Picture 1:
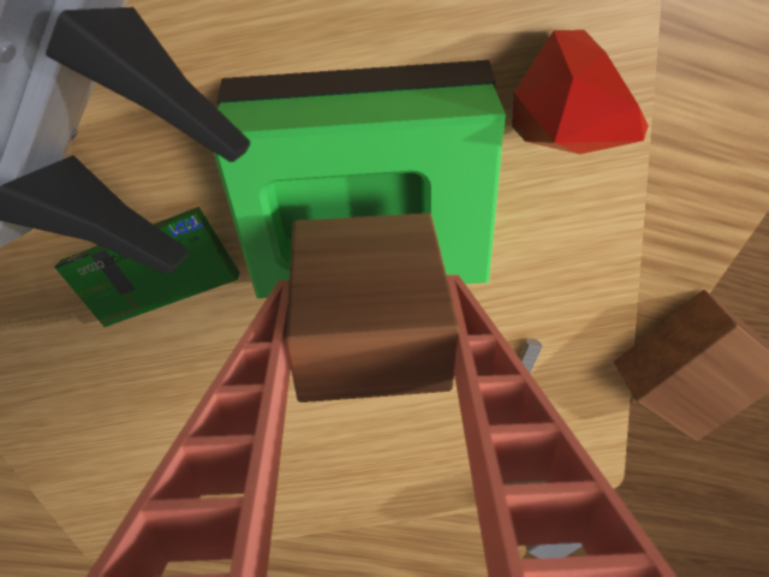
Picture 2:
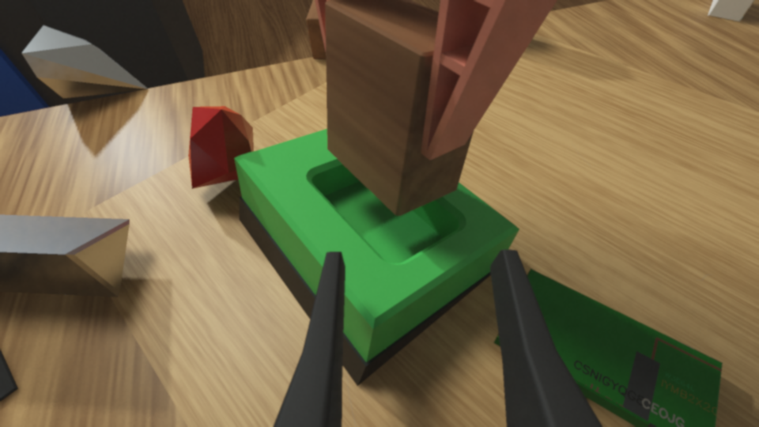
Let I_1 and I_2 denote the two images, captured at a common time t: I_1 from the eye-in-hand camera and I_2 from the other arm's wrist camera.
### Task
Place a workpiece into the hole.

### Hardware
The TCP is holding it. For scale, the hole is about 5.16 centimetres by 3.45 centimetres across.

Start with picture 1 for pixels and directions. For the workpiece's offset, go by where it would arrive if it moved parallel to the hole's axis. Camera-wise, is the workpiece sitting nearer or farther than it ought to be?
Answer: farther
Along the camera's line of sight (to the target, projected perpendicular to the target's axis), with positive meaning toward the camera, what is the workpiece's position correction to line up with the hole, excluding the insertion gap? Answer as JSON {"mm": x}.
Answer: {"mm": 4.5}
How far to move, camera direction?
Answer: 4.5 mm toward the camera.
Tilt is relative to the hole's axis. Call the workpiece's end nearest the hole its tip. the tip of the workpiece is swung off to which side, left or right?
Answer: left
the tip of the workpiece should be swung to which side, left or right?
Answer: right
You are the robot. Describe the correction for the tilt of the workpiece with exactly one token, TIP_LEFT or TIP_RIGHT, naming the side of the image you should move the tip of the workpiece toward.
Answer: TIP_RIGHT
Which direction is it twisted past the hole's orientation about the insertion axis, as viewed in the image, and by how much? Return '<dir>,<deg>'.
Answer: clockwise,3
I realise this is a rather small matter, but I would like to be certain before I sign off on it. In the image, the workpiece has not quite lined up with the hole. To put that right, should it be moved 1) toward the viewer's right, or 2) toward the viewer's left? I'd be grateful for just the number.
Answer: 2
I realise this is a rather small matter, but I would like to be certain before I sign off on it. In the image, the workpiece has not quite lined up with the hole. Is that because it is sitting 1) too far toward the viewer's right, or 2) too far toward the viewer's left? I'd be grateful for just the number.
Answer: 1
